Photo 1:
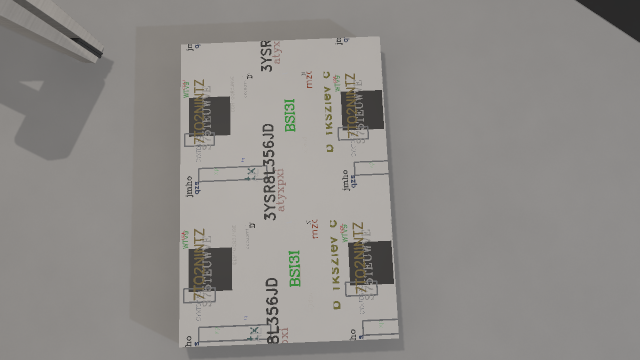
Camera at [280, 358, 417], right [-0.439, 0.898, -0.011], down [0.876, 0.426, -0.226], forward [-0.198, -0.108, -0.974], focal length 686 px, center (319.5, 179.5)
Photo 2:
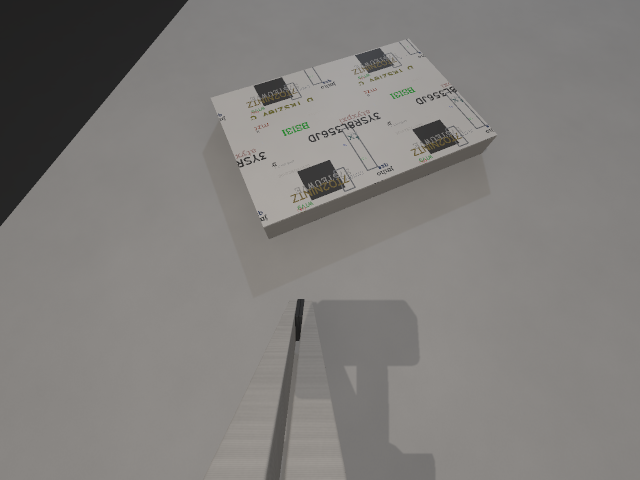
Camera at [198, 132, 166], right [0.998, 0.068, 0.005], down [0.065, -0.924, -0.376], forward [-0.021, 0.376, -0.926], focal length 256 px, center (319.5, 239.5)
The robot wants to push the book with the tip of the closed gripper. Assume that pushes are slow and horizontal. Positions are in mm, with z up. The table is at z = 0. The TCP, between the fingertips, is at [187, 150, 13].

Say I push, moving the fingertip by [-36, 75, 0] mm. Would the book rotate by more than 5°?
Yes
